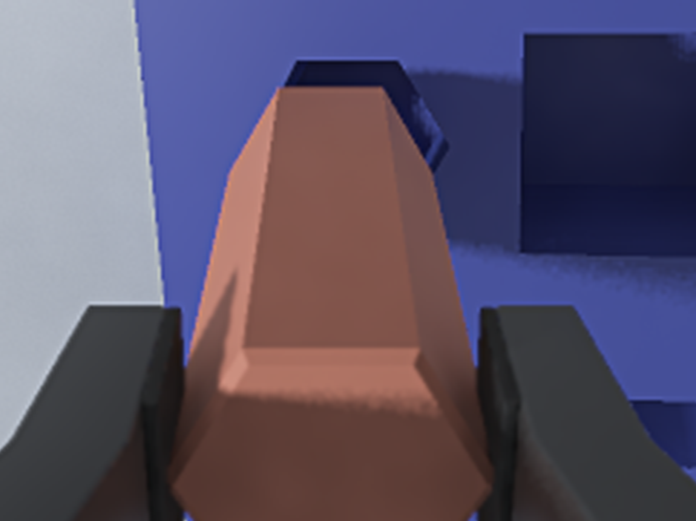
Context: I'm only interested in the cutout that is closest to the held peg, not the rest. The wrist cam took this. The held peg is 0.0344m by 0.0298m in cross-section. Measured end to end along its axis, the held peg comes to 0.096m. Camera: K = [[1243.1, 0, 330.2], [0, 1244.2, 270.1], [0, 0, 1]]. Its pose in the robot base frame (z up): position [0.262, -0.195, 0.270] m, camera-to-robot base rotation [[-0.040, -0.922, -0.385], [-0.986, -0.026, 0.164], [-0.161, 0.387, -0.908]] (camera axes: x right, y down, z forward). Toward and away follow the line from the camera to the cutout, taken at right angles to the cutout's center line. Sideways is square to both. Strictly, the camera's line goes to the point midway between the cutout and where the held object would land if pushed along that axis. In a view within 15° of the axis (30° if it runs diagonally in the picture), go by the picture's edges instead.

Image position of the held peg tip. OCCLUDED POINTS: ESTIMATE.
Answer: (330, 170)
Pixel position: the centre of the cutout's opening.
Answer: (350, 145)
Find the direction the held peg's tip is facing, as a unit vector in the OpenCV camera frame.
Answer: [0.00, -0.40, 0.91]
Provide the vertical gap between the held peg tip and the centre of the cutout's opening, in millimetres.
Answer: 15.3
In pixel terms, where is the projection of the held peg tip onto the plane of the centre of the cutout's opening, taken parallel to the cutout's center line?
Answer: (344, 144)
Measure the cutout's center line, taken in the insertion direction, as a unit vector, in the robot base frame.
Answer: [0.00, 0.00, -1.00]
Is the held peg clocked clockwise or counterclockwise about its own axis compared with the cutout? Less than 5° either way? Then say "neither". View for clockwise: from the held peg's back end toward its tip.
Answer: neither
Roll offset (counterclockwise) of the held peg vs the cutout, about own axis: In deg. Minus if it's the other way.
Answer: -2
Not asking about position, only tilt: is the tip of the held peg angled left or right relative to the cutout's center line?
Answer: left
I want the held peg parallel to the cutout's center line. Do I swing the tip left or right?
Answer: right
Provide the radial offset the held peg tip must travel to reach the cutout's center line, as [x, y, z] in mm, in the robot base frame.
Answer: [-0.3, -1.1, 0.0]
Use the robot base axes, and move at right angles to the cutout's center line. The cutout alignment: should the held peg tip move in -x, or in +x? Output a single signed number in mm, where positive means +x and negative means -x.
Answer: -0.3
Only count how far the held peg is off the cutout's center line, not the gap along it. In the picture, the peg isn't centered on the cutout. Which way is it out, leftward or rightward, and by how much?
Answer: Leftward, 1.1 mm
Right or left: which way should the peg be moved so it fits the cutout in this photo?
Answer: right
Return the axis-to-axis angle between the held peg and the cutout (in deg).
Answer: 9
